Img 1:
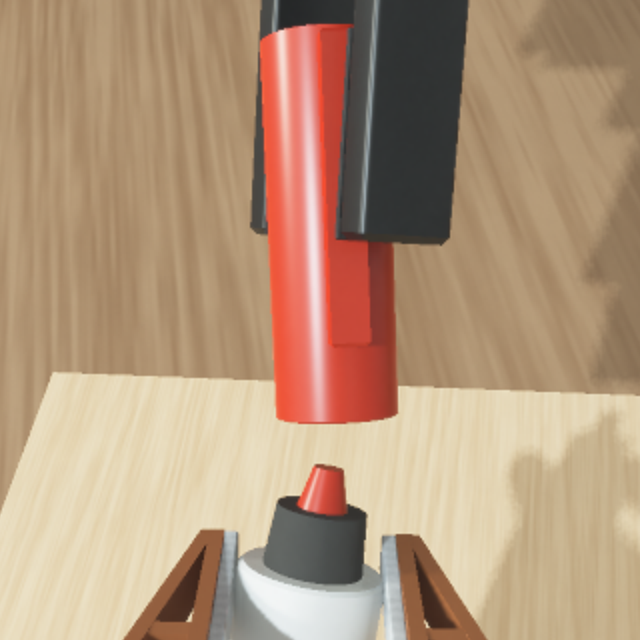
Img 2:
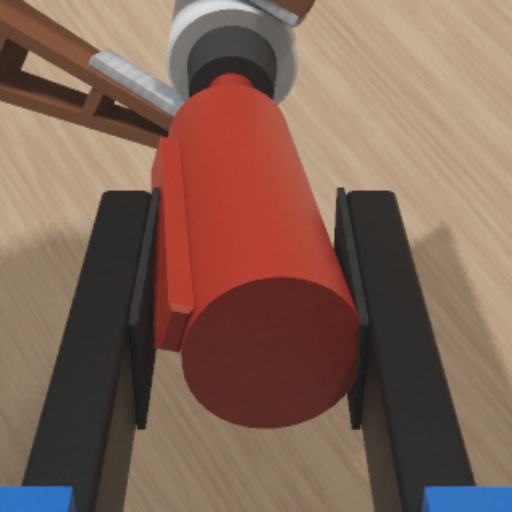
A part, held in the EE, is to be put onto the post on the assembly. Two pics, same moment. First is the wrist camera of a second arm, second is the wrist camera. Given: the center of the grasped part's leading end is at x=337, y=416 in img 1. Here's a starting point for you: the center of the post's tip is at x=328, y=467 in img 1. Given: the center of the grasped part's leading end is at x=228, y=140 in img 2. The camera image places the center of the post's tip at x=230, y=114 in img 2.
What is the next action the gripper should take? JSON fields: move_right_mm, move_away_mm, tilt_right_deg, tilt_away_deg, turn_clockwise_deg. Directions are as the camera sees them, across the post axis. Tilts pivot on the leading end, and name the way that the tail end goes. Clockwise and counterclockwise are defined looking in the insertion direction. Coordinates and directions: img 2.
{"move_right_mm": 0.2, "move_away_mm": 0.1, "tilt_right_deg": -6, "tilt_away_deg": 10, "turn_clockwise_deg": 0}
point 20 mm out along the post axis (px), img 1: x=351, y=332
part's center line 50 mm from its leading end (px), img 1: x=324, y=62
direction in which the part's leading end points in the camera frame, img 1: [0.04, 0.99, 0.10]
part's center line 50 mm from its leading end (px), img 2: x=271, y=339
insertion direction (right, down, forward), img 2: [0.00, -0.60, 0.80]
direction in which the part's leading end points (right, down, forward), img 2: [-0.10, -0.45, 0.89]
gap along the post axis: 7.8 mm
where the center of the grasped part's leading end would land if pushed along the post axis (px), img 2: x=229, y=113
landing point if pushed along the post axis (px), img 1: x=328, y=468

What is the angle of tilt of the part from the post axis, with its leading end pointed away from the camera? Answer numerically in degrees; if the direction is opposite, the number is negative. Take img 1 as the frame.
0

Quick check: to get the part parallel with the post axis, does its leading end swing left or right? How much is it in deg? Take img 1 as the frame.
left, 11°

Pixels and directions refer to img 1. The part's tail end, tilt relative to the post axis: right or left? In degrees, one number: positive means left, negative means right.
+11
